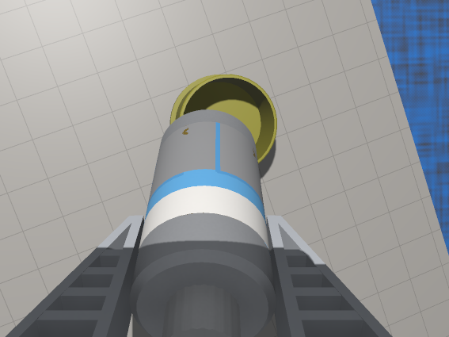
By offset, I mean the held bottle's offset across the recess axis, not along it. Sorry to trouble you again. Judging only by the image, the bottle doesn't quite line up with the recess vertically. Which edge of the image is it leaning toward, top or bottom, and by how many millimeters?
Bottom, 9.3 mm

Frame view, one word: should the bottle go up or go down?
up

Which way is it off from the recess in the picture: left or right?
Left

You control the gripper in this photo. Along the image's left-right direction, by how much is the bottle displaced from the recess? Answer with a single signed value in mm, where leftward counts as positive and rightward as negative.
+9.4 mm

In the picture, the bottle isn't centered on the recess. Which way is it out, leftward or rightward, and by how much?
Leftward, 9.4 mm

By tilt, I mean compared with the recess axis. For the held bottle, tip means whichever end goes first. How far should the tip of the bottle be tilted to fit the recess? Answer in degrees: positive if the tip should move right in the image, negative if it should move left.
-8°

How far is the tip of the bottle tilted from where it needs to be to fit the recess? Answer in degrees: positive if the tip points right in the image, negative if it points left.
+8°

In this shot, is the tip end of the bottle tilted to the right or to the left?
It's tilted to the right.

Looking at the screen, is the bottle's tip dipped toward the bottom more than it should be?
No

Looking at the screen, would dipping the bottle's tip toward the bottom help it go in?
Yes
